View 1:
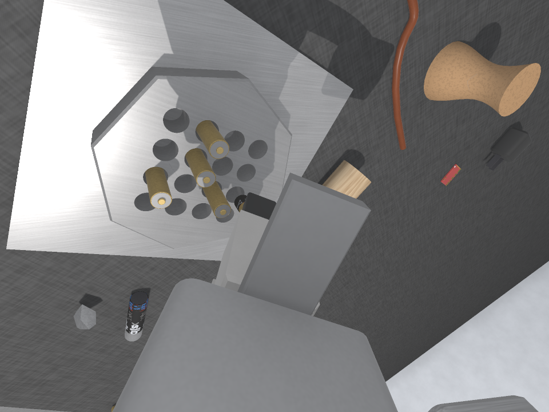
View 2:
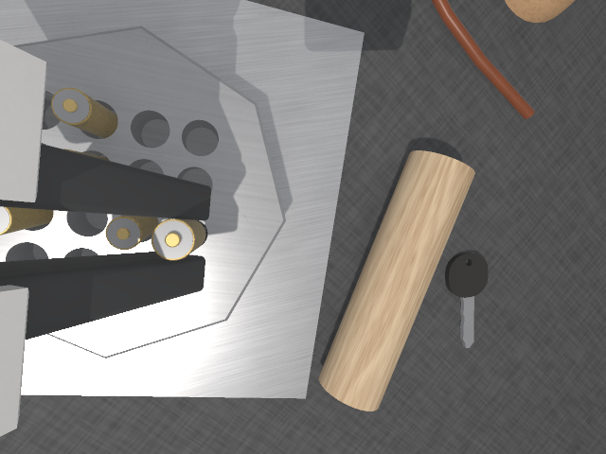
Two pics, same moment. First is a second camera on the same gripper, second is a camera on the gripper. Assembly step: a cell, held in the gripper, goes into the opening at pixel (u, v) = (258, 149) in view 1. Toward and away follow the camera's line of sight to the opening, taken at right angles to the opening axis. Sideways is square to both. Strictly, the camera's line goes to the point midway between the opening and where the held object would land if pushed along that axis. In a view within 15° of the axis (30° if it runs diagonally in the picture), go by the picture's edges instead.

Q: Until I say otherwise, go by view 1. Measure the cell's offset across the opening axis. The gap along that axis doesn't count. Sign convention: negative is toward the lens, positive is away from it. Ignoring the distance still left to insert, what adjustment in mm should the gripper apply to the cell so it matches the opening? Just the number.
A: -20.5
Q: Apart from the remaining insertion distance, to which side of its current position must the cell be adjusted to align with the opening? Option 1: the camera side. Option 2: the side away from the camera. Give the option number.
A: 1
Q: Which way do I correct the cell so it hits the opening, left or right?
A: right
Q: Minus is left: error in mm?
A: -28.8 mm
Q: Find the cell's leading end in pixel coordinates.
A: (241, 201)
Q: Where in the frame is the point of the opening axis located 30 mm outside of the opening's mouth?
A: (278, 172)
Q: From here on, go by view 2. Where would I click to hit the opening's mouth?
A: (200, 138)
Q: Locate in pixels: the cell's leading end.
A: (193, 233)
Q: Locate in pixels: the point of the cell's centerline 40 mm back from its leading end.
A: (175, 239)
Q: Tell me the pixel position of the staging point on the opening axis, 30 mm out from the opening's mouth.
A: (196, 126)
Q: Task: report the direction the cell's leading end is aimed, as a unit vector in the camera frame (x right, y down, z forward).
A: [-0.18, -0.02, 0.98]
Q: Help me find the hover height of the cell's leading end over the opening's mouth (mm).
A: 7.4 mm
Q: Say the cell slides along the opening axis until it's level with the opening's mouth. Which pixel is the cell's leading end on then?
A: (194, 231)
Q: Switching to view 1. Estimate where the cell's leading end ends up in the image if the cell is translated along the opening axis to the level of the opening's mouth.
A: (237, 195)
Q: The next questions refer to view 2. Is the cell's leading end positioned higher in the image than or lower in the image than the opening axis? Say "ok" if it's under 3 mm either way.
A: lower
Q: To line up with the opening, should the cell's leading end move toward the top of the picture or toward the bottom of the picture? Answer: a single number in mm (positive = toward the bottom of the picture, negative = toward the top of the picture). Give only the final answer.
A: -35.2
